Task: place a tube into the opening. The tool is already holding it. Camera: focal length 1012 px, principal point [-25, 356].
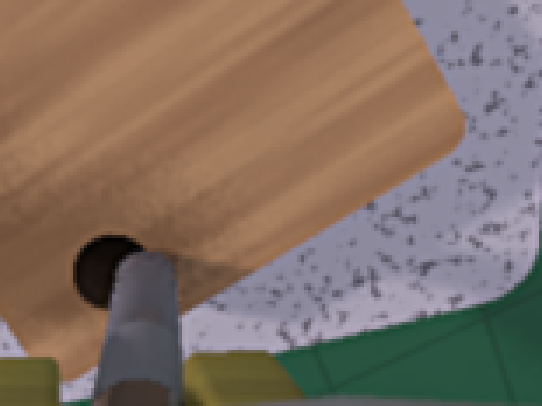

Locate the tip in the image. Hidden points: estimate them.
[146, 280]
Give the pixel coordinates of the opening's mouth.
[112, 272]
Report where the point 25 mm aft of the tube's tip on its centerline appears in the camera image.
[144, 316]
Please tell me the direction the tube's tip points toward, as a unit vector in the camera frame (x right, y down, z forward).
[0.17, -0.28, 0.94]
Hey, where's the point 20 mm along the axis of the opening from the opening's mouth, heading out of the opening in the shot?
[117, 303]
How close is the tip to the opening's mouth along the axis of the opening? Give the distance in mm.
Unclear when looking along the axis: about 0 to 7 mm. A look from the side would settle it.
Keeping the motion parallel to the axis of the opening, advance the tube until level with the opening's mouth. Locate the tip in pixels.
[145, 277]
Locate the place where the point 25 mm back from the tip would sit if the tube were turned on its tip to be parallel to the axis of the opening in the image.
[158, 321]
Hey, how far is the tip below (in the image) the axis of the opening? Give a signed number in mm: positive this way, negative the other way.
0.8
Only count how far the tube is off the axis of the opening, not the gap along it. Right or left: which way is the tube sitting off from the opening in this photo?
right
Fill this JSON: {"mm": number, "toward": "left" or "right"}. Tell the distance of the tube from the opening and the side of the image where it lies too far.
{"mm": 5.7, "toward": "right"}
